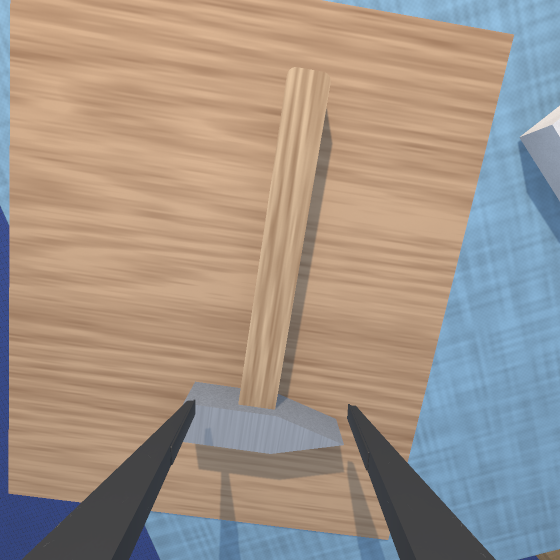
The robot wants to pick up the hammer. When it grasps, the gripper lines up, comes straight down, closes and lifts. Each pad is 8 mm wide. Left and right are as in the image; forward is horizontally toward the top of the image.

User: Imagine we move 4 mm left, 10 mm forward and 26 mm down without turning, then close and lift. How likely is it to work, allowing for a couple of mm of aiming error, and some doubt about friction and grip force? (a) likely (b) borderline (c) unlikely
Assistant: b

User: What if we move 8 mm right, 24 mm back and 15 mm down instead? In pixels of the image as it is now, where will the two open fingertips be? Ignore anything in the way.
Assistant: [218, 430] and [354, 434]

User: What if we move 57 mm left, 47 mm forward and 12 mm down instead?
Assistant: [89, 311] and [238, 316]

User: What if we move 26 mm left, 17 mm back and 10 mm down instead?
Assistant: [154, 424] and [295, 428]

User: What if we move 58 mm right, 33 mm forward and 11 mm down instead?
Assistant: [306, 338] and [452, 343]

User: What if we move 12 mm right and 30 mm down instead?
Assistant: [229, 377] and [356, 381]

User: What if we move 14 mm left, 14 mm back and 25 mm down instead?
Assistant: [184, 403] and [313, 407]

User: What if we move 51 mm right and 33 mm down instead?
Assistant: [290, 375] and [415, 379]
